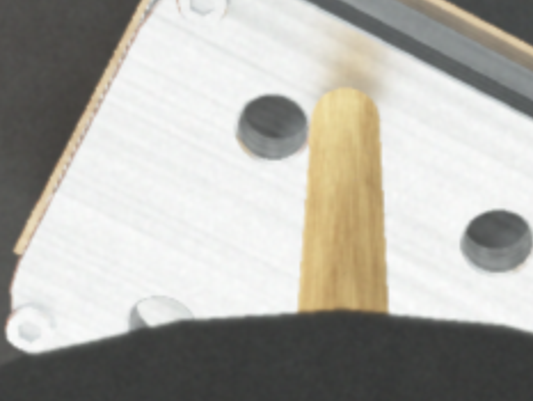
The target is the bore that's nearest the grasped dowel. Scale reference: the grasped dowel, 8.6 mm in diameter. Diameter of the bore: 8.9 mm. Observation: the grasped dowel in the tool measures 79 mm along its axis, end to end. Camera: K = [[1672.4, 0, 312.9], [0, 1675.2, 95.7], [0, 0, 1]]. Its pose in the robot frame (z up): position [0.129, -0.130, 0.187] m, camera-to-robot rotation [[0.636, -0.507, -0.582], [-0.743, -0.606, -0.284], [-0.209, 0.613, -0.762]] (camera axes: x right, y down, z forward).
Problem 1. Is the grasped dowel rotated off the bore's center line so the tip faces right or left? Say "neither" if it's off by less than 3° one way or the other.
neither
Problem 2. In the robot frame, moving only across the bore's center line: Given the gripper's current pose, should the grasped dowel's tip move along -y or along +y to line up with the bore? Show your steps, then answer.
Move right ≈ -8.8 mm, along [0.55, -0.83, -0.11]
Move farther from the camera ≈ 3.0 mm, along [-0.77, -0.55, 0.32]
y: -8.8 × -0.83 + 3.0 × -0.55 = 5.7 mm
=> +y
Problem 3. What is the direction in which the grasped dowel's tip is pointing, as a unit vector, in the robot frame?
[-0.38, -0.10, -0.92]
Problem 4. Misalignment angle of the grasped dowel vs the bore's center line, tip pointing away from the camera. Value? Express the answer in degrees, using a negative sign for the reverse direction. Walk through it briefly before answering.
Tip at (345, 118)
50 mm back along its center line: (343, 287)
If it were straight, that would be at (325, 311)
The difference has a component of 25.9 px closer to the camera
At about 9.26 px/mm, that's 25.9 / 9.26 = 2.8 mm
Its tail end leans asin(2.8 / 50) = 3° that way, so its tip points farther from the camera
=> 3
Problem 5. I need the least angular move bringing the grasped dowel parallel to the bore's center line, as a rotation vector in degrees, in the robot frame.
[1, -3, 0]
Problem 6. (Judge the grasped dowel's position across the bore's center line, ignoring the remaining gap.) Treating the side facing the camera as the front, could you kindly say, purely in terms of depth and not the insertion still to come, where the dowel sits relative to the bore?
In front of it
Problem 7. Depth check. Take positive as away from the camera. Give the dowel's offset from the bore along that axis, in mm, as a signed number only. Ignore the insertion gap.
-3.0
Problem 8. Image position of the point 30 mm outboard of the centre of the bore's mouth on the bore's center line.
(250, 233)
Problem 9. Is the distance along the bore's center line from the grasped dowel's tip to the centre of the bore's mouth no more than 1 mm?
yes
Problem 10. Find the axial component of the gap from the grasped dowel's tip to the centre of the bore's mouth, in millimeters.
0.4 mm
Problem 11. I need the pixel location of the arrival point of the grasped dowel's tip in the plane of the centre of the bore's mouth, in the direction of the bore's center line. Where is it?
(345, 117)
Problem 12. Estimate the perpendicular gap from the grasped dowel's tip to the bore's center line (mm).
9.3 mm
